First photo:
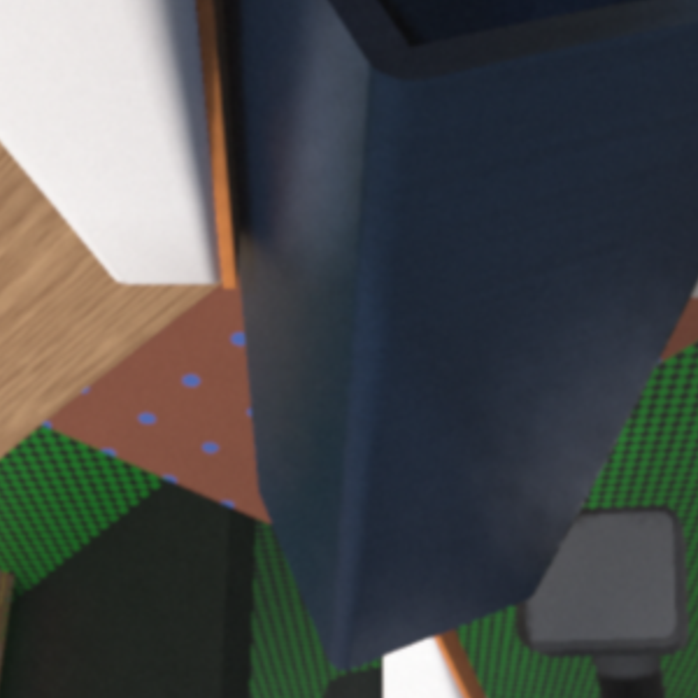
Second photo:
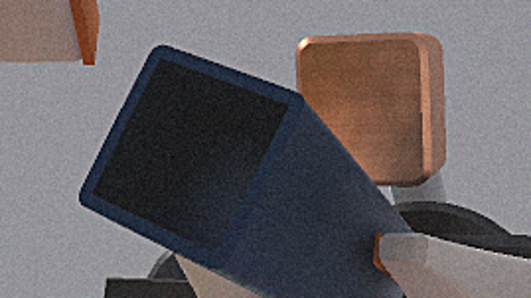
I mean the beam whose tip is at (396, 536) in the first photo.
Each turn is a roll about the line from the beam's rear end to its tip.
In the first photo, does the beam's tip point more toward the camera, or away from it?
Away

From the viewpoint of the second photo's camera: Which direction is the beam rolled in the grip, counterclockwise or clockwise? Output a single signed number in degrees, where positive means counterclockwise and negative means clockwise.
-22

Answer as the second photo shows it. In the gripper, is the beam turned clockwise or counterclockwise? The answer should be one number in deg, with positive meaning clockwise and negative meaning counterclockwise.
22

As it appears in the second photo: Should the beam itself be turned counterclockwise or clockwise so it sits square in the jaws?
Counterclockwise
